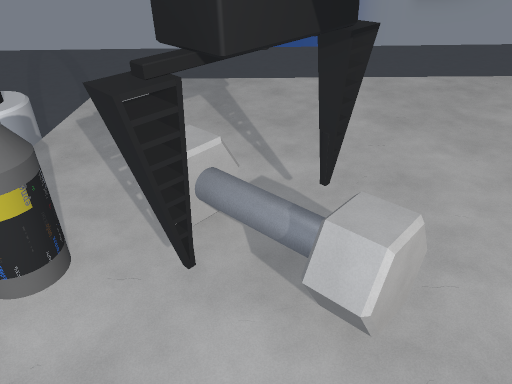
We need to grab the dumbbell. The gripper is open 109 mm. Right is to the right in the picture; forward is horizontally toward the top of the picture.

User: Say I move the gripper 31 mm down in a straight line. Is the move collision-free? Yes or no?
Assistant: No
